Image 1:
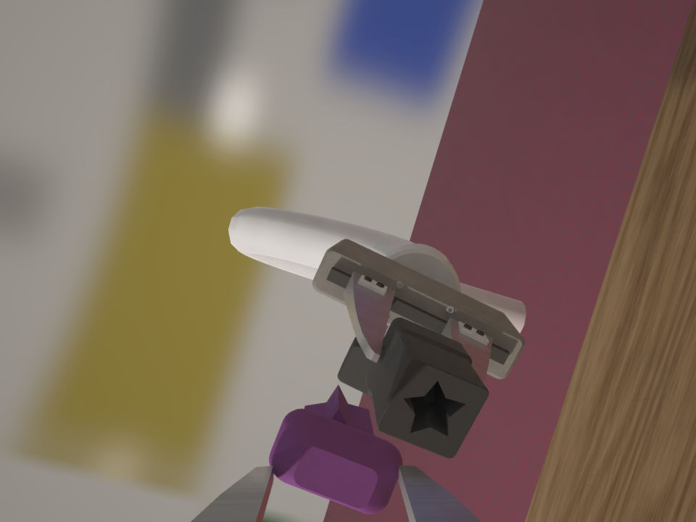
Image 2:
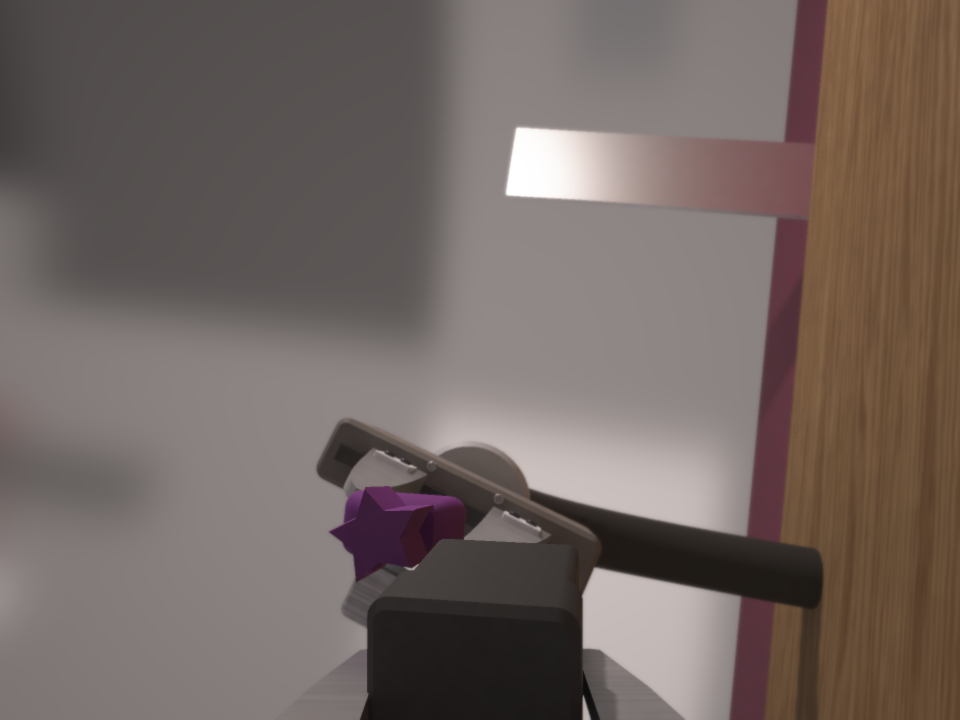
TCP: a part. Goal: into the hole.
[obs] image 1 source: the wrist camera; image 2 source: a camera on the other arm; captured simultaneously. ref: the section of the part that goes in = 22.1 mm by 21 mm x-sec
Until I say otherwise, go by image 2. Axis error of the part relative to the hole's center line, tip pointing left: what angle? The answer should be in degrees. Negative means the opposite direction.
-5
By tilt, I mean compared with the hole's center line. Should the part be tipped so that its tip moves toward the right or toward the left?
Its tip should move toward the left.
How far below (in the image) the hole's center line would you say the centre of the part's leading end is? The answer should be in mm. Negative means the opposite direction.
-14
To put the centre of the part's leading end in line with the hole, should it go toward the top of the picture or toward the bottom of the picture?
Down
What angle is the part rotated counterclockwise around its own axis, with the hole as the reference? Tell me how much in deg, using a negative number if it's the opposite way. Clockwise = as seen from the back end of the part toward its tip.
2
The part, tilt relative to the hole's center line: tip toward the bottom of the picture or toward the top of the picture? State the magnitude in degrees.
Up, 10 deg
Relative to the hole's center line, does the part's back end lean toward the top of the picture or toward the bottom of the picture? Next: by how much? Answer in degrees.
Down, 10 deg
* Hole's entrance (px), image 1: (433, 410)
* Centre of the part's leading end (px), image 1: (336, 416)
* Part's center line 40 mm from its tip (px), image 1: (335, 467)
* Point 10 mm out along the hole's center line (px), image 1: (439, 425)
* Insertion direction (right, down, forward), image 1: [-0.03, -0.21, 0.98]
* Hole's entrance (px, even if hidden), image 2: (506, 610)
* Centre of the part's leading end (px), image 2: (374, 535)
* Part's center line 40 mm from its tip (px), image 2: (407, 524)
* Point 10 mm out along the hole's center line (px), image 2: (511, 594)
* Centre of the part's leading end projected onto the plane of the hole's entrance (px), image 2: (368, 540)
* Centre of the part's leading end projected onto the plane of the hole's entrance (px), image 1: (336, 410)
